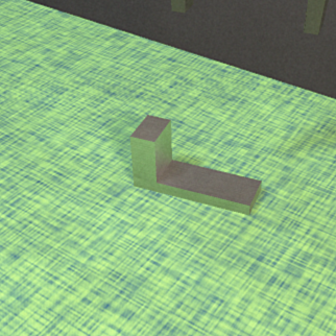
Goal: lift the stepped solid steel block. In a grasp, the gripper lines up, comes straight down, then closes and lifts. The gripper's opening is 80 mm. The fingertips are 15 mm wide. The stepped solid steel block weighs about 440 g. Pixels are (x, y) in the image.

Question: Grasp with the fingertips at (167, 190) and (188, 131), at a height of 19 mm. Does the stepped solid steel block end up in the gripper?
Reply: No
